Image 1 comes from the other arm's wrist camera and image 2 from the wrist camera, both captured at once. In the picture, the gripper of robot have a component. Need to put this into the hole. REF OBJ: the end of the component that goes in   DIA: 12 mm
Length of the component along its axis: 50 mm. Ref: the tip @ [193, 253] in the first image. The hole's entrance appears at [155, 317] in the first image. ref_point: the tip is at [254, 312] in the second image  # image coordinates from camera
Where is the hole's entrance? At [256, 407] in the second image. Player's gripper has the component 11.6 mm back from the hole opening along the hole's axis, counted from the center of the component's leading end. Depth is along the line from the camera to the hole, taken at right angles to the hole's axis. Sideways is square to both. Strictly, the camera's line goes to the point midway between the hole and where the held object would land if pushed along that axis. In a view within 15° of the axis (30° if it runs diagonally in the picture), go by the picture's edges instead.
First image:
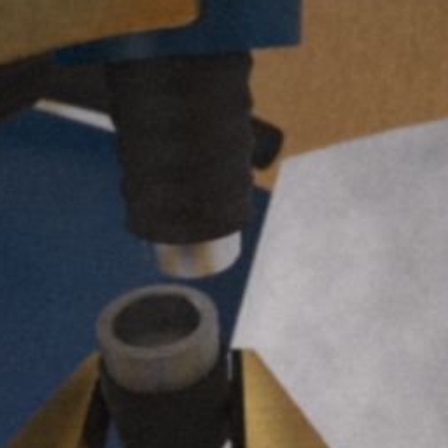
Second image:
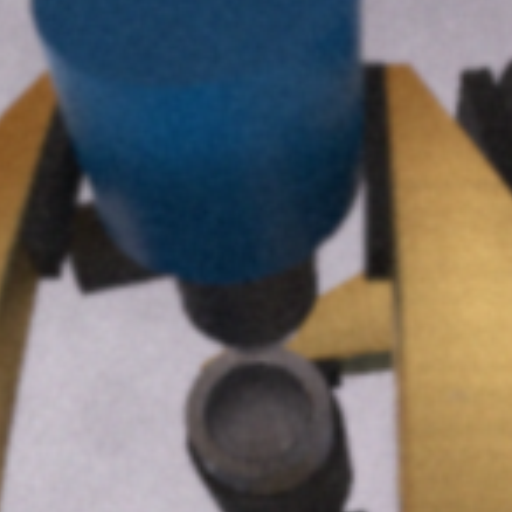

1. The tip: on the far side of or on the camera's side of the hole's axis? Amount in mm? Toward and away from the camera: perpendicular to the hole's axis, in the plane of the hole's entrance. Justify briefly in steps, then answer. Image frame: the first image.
The first image: tip at [193, 253], hole at [155, 317]
The second image: tip at [254, 312], hole at [256, 407]
Let g be the gap along the axis, d the offset away from the first image's camera, and s the offset to the right in the first image
s ≈ 6.2 mm
In the first image it looks 7.4 mm out along the axis: 0.82 g + 0.57 d - 0.03 s = 7.4
In the second image it looks 3.5 mm across the axis (right is positive): -1.0 d + 0.04 s = 3.5
Solving: g = 11.5 mm, d = -3.3 mm
Final answer: camera's side, 3.3 mm
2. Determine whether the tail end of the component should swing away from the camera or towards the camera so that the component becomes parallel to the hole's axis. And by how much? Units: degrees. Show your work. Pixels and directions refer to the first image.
If it were straight, the component would be seen about 62° from end-on
It's seen about 60° from end-on
Its tail end leans 62 - 60 = 2° towards the camera, so its tip points away from the camera
Final answer: away, 2 degrees
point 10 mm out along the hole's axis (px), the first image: [146, 258]
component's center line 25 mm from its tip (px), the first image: [177, 55]
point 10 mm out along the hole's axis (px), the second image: [243, 371]
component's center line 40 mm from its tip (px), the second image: [208, 60]
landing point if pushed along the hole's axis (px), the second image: [267, 358]
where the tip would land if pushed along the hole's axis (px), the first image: [199, 325]
